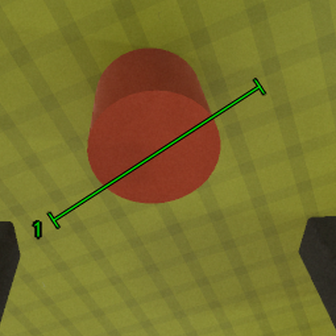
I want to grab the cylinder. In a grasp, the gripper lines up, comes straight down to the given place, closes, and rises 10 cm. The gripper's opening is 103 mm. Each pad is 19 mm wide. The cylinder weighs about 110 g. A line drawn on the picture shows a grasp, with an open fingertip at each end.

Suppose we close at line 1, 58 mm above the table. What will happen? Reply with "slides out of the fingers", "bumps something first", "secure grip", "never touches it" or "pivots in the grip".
never touches it
